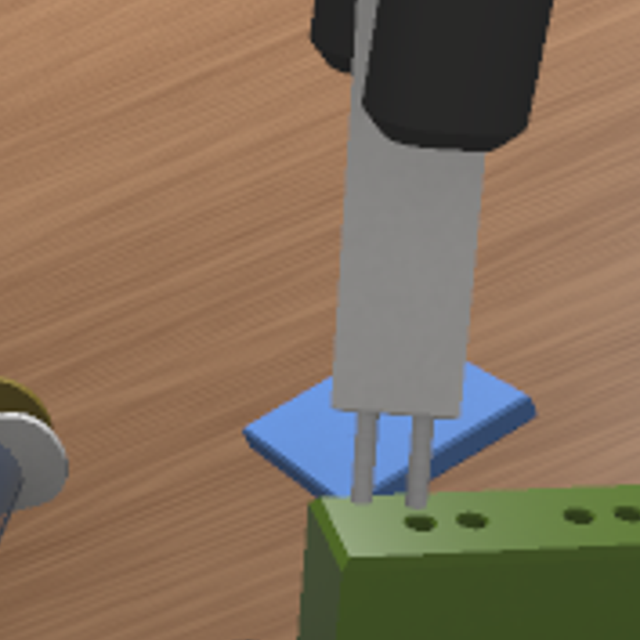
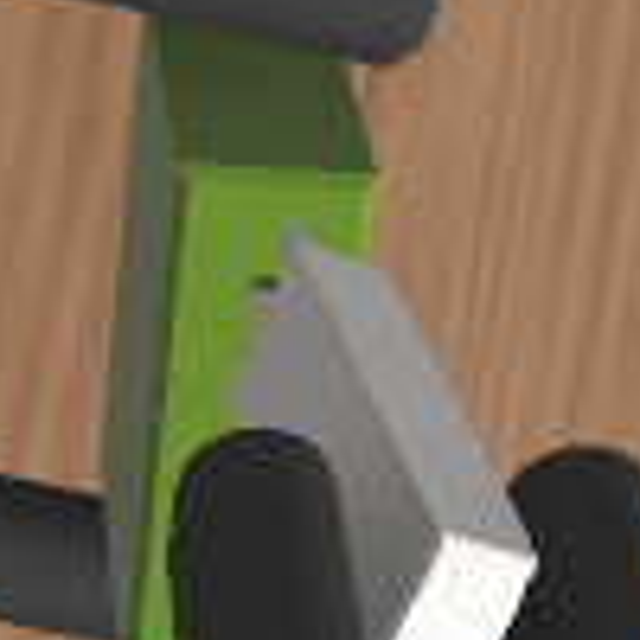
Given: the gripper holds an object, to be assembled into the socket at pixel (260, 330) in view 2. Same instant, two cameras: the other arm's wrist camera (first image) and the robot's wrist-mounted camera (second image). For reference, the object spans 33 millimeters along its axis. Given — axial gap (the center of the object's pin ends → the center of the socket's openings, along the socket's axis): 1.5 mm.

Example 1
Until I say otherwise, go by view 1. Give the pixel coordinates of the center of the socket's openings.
[446, 521]

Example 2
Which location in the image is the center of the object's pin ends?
[388, 503]

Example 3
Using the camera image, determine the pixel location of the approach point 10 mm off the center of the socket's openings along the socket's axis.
[464, 378]

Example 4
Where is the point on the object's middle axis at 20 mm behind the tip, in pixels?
[414, 186]

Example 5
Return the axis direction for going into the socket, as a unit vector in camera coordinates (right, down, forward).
[-0.06, 0.82, 0.56]

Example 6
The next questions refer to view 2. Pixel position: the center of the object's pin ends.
[274, 267]

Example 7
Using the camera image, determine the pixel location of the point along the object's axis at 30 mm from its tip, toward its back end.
[429, 594]

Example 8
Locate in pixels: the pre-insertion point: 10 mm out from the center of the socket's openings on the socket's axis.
[279, 426]

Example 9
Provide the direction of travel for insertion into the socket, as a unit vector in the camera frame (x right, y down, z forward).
[-0.02, -0.49, 0.87]

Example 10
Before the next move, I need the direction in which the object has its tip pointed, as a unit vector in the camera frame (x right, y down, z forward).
[-0.13, -0.51, 0.85]

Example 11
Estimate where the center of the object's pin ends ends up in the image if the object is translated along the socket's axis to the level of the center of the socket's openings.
[271, 254]

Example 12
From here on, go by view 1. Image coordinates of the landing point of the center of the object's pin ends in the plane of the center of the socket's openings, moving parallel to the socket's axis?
[386, 523]

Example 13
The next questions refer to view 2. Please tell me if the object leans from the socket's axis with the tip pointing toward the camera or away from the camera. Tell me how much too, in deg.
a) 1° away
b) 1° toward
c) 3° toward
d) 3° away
c

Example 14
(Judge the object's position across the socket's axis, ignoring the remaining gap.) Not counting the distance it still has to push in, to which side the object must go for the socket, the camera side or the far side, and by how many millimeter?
To the far side, 3.8 mm.

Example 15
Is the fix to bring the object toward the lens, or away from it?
Away from the lens, 3.8 mm.

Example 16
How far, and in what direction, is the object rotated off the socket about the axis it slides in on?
18 degrees clockwise

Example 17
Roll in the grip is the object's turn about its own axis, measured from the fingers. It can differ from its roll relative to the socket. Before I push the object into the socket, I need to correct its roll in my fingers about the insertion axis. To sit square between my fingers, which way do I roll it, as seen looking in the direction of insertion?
Counterclockwise

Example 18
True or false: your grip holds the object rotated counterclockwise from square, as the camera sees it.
False

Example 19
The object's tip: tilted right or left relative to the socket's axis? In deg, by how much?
left, 6°

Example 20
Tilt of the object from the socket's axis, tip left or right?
left

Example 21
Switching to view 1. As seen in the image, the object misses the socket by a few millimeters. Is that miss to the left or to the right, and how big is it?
To the left, 3.8 mm

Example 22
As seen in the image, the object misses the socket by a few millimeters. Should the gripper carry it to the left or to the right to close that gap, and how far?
To the right, 3.8 mm

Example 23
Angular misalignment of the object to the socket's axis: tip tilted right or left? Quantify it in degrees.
right, 1°
